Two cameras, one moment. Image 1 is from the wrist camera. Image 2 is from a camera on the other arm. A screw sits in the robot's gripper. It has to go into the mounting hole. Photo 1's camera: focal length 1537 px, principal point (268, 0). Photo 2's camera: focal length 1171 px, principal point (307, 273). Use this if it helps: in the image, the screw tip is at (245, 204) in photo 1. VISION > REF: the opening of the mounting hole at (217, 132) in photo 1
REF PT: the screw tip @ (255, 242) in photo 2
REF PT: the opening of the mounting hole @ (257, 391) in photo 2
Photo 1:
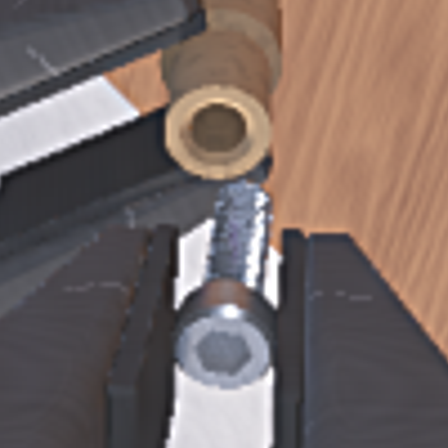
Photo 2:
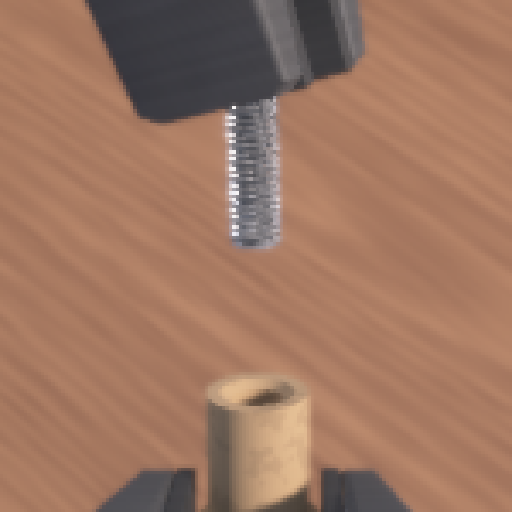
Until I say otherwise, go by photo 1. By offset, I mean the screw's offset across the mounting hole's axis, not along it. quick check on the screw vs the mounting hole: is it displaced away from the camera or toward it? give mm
toward the camera, 2 mm
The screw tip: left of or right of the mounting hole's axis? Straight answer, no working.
Right
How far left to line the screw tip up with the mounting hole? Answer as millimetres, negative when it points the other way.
3
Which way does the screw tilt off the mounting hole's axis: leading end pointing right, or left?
Right
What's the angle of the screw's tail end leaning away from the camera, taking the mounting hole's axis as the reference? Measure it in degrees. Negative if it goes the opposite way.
1
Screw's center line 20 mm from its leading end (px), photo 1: (226, 330)
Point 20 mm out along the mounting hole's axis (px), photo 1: (213, 234)
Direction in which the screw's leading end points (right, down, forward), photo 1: [0.07, -0.45, 0.89]
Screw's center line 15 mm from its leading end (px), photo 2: (251, 111)
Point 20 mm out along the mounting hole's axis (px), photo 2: (255, 221)
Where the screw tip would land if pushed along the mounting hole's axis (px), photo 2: (257, 380)
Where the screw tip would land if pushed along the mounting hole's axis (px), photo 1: (246, 121)
